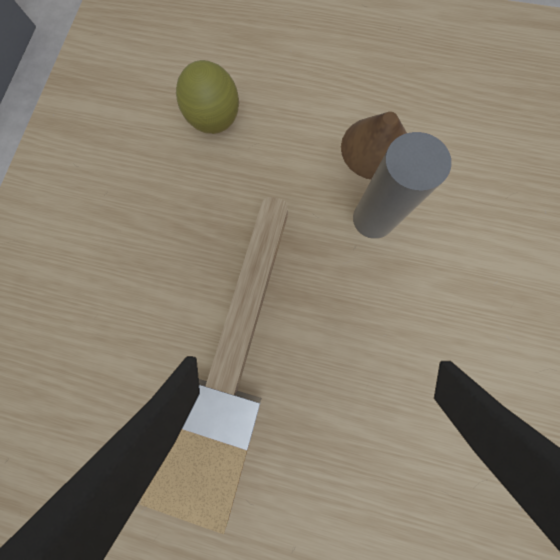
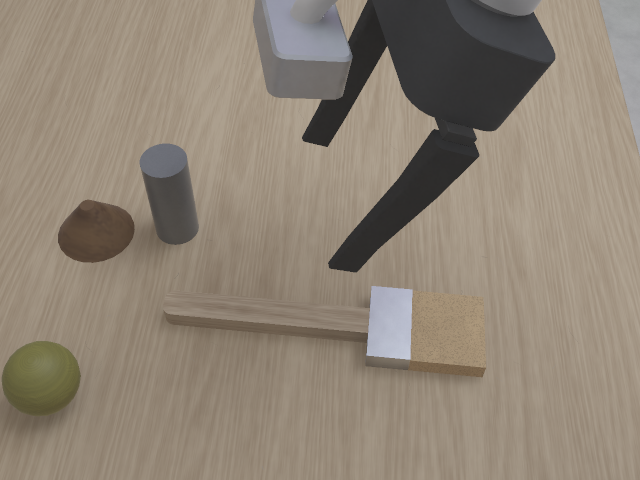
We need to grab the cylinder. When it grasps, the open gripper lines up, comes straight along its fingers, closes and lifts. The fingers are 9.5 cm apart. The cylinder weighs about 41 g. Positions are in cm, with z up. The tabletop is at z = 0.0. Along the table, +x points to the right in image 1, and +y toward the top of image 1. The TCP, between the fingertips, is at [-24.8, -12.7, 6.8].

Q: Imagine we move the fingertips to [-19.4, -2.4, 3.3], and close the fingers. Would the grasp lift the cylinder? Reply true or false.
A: true

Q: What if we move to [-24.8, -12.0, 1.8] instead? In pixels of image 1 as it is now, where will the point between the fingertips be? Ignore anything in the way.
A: [307, 351]

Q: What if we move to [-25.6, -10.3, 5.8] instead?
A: [295, 319]

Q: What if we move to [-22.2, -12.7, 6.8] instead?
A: [381, 378]

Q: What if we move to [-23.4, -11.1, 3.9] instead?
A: [337, 336]

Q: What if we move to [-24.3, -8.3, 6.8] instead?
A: [324, 270]

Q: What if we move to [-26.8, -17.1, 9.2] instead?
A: [255, 555]

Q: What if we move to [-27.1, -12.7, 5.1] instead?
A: [263, 371]

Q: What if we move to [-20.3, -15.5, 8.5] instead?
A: [464, 484]
